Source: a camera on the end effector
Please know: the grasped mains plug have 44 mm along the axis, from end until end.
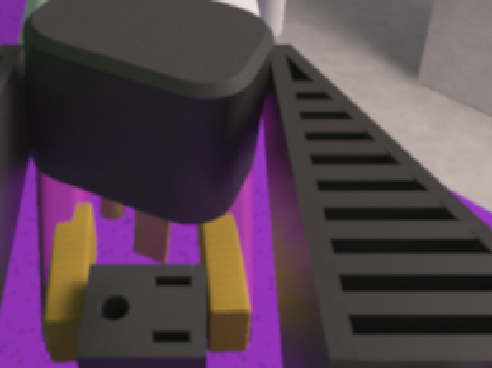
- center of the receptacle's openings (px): [144, 307]
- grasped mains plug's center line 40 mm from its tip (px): [149, 45]
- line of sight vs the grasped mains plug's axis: 43°
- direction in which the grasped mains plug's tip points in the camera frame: [-0.08, 0.81, 0.59]
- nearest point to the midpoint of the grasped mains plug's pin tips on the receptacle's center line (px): [140, 252]
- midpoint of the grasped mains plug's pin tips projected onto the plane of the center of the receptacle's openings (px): [143, 278]

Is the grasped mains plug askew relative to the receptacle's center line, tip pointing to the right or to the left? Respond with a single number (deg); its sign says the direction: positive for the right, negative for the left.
-5

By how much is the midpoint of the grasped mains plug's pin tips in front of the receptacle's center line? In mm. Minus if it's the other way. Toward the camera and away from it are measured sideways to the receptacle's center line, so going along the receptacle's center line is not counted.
-7.0

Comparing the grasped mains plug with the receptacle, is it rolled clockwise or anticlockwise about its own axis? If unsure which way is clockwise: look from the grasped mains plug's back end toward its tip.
clockwise

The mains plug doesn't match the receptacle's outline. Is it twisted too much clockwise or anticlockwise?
clockwise
